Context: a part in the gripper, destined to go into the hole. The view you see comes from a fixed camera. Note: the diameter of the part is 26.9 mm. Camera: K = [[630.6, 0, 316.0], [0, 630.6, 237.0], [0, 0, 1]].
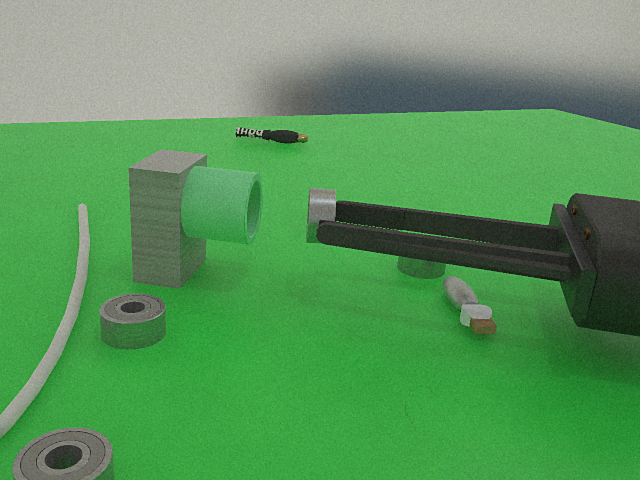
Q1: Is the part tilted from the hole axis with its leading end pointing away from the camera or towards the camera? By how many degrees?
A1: 10.2° towards
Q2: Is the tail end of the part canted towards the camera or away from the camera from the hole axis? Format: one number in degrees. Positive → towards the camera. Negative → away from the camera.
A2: -10.2
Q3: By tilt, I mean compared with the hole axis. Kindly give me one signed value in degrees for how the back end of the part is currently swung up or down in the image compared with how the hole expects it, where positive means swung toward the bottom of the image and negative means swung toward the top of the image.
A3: -3.3°
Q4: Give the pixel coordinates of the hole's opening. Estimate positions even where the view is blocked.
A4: (254, 208)
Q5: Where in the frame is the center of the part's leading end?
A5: (308, 215)
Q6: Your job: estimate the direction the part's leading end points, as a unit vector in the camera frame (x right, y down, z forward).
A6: [-1.00, -0.06, -0.05]
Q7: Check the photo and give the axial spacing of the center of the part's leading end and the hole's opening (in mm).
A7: 27
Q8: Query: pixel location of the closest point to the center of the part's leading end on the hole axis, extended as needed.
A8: (308, 215)
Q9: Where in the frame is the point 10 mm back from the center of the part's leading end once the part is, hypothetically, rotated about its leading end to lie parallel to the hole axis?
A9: (328, 217)
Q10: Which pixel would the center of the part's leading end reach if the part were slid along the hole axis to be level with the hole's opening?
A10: (254, 208)
